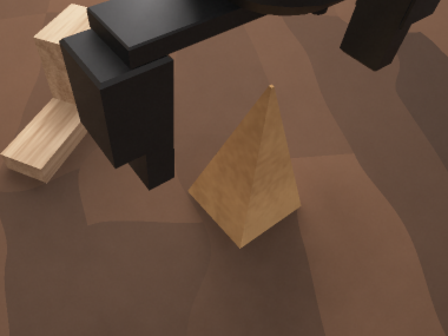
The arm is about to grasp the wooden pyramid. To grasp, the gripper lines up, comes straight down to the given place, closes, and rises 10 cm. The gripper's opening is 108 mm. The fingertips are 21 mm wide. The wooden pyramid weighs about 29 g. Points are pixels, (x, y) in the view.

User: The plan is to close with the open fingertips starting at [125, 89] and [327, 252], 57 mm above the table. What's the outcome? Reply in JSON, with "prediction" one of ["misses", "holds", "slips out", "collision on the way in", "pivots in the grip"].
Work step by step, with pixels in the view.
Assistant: Way in: clear.
Between the pads: nothing. They close 14 mm to the side of it.
Answer: {"prediction": "misses"}
